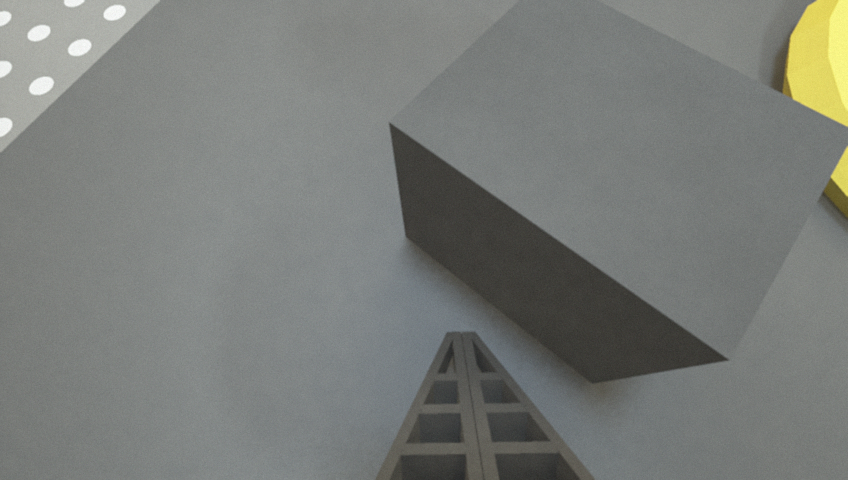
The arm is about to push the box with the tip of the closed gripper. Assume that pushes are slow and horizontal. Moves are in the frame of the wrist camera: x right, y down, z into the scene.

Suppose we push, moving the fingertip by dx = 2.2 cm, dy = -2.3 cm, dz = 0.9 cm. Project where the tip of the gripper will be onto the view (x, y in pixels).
(522, 264)

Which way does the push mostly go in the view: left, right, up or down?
up

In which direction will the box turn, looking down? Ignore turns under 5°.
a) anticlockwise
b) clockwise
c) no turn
c
